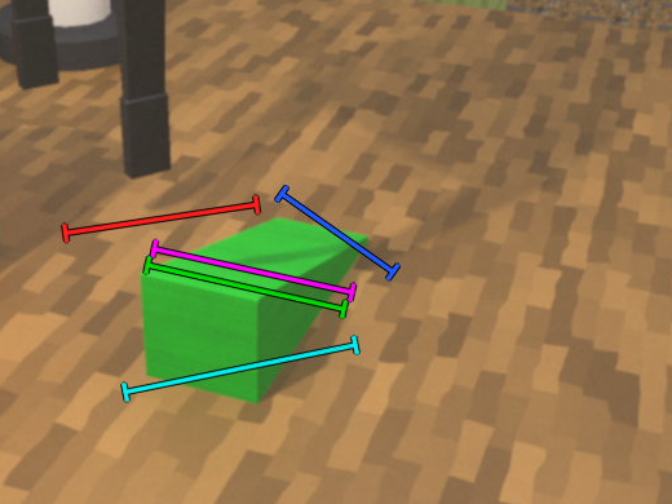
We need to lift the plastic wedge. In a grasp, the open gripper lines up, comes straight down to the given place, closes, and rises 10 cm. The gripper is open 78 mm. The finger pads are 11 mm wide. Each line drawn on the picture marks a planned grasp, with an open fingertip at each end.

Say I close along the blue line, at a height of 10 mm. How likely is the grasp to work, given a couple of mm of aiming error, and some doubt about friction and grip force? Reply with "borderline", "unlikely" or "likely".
unlikely
